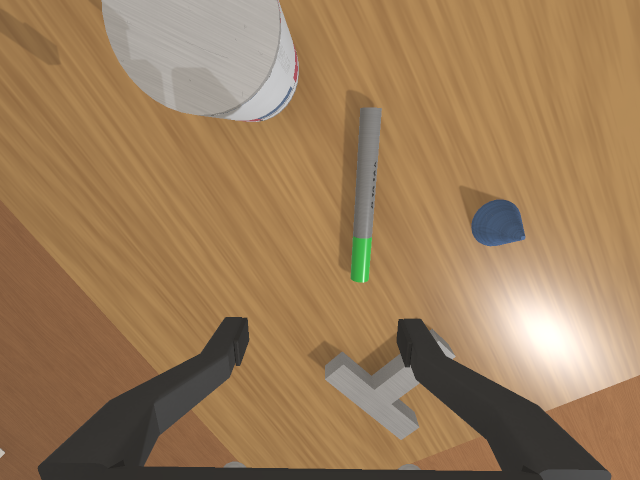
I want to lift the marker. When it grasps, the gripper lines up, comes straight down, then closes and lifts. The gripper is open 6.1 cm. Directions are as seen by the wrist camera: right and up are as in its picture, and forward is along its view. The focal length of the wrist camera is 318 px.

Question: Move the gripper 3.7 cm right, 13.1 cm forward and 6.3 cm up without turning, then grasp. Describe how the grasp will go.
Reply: It's held firmly, and lifts cleanly.

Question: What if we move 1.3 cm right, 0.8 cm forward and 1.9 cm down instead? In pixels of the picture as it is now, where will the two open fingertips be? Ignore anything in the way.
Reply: (282, 367) and (422, 368)

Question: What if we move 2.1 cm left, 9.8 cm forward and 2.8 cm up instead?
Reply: (250, 251) and (335, 251)

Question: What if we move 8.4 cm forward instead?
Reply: (277, 293) and (367, 294)

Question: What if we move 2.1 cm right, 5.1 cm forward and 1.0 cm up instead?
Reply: (304, 286) and (411, 287)

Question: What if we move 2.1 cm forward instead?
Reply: (258, 316) and (386, 317)

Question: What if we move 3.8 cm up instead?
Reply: (248, 236) and (397, 237)

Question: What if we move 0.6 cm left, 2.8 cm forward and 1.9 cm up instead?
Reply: (248, 274) and (370, 275)

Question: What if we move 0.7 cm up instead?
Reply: (248, 311) and (397, 312)
